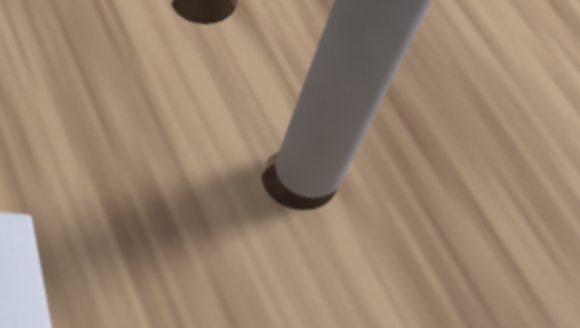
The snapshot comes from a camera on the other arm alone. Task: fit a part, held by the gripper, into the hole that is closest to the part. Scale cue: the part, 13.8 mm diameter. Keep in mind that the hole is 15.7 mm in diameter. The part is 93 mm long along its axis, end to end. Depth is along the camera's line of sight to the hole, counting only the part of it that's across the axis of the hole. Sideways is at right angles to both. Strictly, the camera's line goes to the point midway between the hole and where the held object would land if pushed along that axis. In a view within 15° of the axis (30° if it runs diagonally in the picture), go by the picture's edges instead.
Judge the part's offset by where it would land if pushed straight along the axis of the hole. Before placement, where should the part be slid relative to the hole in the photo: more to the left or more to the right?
It should be slid more to the left.

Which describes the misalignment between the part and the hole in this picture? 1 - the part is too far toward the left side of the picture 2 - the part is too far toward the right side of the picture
2

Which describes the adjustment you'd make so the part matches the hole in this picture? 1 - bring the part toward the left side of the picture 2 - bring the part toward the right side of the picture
1

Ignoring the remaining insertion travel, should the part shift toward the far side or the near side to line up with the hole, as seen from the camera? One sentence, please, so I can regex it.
It should shift toward the near side.

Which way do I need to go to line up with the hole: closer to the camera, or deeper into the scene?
Closer to the camera.

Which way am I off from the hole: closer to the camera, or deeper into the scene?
Deeper into the scene.

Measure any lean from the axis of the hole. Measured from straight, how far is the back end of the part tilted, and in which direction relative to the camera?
3.5°, toward the camera

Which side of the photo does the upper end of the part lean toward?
The right.
